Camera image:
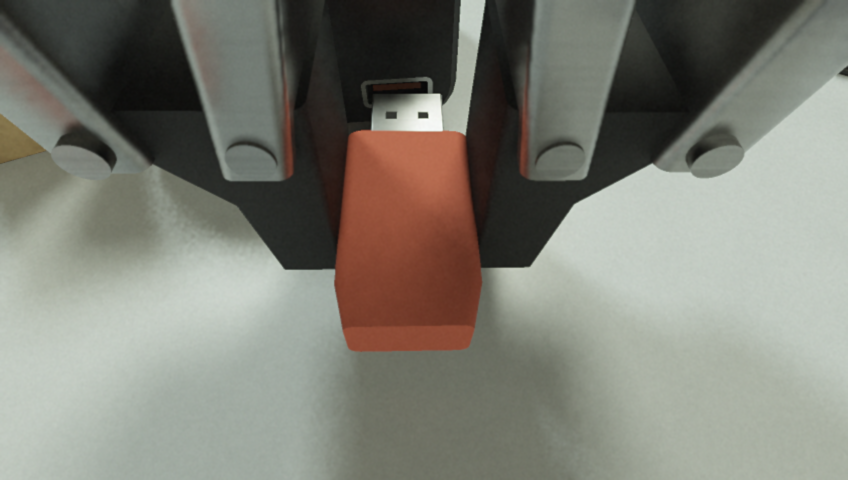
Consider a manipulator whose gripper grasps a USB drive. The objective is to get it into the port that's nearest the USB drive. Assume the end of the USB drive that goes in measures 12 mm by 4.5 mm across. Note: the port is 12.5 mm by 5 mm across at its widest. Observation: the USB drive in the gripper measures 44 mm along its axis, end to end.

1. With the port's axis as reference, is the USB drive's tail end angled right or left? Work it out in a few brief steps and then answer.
Tip at [407, 103]
30 mm back along its center line: [408, 244]
If it were straight, that would be at [420, 245]
The difference has a component of 12.2 px left
At about 7.07 px/mm, that's 12.2 / 7.07 = 1.7 mm
Its tail end leans asin(1.7 / 30) = 3° that way, so its tip points right
Answer: left

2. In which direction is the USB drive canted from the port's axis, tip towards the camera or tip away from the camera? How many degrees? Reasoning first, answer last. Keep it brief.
Tip at [407, 103]
30 mm back along its center line: [408, 244]
If it were straight, that would be at [420, 245]
The difference has a component of 1.6 px towards the camera
At about 3.76 px/mm, that's 1.6 / 3.76 = 0.4 mm
Its tail end leans asin(0.4 / 30) = 1° that way, so its tip points away from the camera
Answer: away, 1 degree

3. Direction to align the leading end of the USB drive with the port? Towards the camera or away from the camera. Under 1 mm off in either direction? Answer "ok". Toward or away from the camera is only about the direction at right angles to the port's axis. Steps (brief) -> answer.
Tip at [407, 103], port at [397, 92]
Gap along the axis ≈ 10.7 mm
Pushed straight in, it lands at [403, 66]
Its miss has a component of 26.2 px towards the camera
Scale that way ≈ 4.3 px/mm
Offset = 26.2 / 4.3 = 6.1 mm
Answer: away

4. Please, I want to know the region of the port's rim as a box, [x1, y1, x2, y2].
[365, 80, 428, 104]

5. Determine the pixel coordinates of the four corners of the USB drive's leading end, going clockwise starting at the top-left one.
[372, 92], [441, 93], [440, 113], [374, 113]

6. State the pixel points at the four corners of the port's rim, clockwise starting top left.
[365, 84], [428, 80], [428, 100], [368, 104]

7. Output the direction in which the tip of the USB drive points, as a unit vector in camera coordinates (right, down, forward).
[-0.03, -0.83, 0.55]
